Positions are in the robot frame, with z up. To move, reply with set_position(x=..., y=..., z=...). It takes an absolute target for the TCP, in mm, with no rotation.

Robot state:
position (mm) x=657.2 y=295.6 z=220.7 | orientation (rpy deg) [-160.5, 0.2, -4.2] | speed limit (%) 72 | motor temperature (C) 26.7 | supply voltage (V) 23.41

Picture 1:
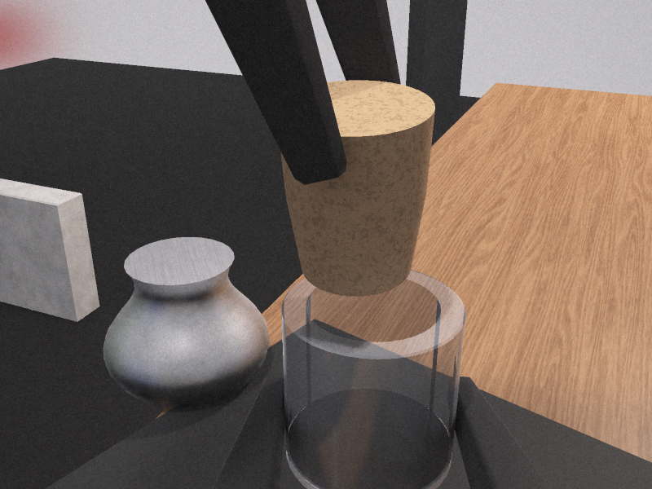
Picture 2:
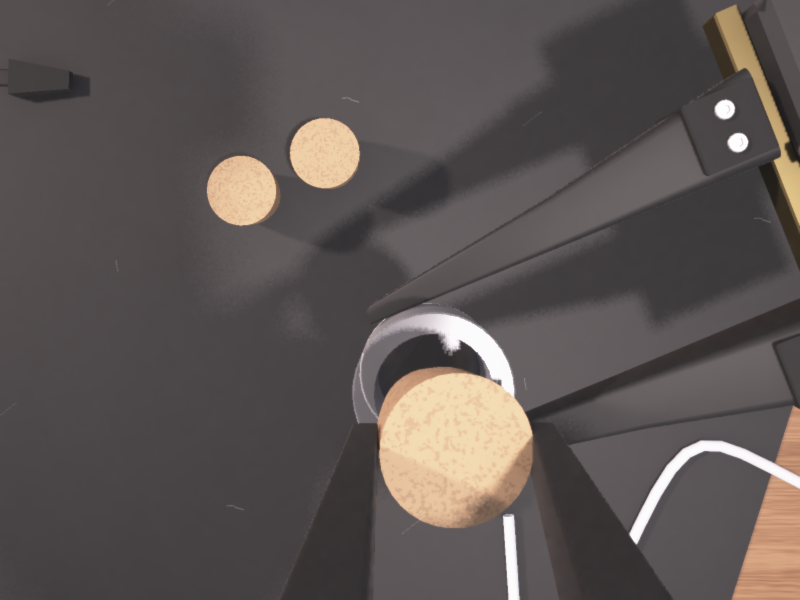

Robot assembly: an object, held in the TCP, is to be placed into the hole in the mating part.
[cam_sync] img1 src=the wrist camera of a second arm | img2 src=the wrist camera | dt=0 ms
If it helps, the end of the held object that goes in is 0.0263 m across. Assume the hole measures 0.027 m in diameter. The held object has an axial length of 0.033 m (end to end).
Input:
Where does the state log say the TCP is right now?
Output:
x=657.2 y=295.6 z=220.7

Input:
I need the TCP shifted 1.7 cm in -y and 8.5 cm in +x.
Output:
set_position(x=742.2, y=278.6, z=220.7)
